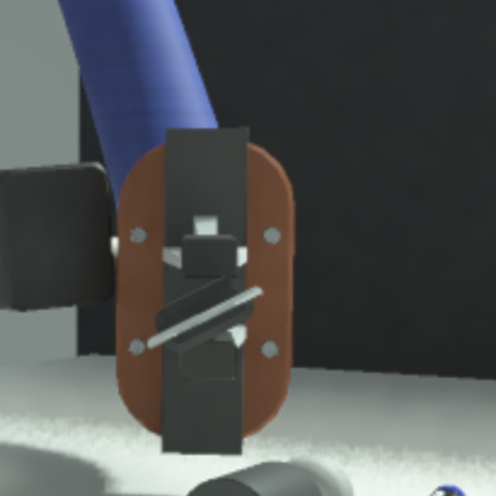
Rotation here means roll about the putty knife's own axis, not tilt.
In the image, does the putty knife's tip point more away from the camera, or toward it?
toward
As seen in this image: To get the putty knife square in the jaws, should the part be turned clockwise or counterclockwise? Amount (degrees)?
28° clockwise
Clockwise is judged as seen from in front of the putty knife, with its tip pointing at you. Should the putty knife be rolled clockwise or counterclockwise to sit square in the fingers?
clockwise
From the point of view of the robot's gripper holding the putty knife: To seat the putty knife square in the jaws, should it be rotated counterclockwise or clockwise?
counterclockwise
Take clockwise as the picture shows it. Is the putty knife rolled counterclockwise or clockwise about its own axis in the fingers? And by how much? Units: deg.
28° counterclockwise
